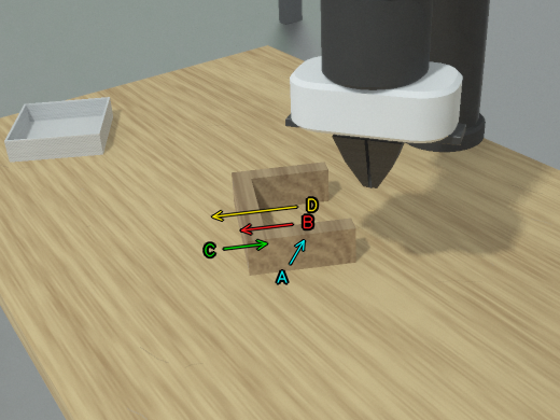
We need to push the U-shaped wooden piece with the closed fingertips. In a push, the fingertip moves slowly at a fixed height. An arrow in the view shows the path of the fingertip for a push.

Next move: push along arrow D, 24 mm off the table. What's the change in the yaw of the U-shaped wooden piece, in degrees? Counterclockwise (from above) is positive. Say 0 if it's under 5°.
0
